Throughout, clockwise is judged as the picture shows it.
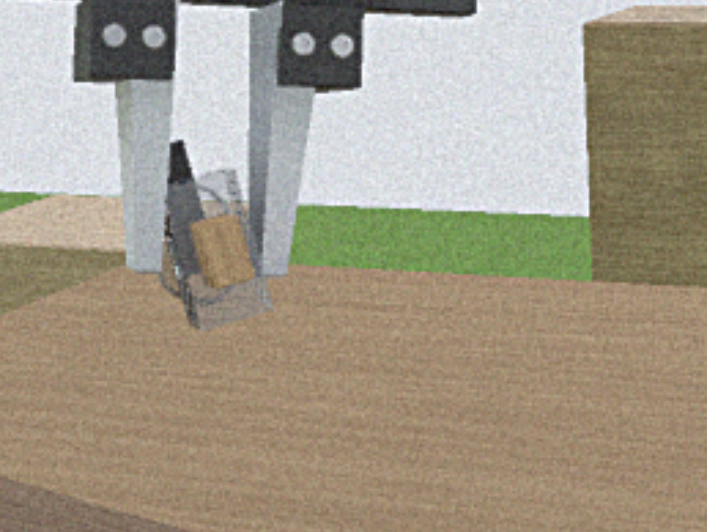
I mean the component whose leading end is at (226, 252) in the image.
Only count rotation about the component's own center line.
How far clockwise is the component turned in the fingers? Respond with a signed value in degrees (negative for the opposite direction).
-18
